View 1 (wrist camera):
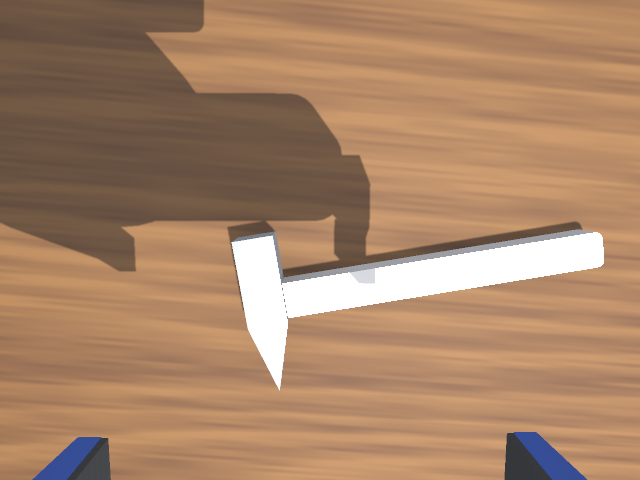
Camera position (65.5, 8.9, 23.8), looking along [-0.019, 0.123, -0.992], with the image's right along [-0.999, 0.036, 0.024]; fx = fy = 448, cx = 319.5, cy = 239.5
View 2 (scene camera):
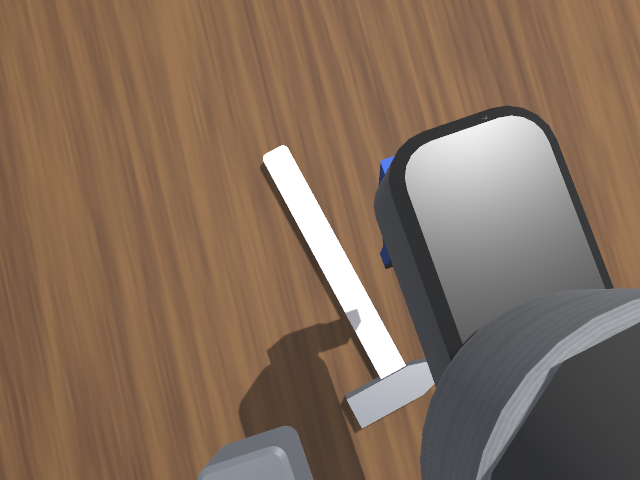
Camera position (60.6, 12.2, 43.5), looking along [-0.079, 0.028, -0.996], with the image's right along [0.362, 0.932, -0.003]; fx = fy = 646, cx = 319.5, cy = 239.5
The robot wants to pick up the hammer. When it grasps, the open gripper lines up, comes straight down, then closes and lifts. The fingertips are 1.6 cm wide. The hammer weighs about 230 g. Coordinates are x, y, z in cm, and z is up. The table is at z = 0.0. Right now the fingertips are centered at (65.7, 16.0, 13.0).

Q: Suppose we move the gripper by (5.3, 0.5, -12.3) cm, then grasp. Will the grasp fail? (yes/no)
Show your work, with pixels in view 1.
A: Open fingertips: (112, 334) and (306, 333)
Their height above the table: 0.7 cm
Way in: clear.
The fingers overlap it by 1.3 cm from their tips.
Width at the pads: 1.6 cm
Once gripped, the pads press on it about 15° from head-on.
Weight: about 230 g
Center of mass: (286, 293), 2.4 cm horizontally from the middle of where it's gripped
The pads can hold that.
Answer: no

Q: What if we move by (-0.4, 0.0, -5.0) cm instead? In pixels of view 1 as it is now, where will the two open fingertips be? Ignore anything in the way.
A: (182, 381) and (458, 379)
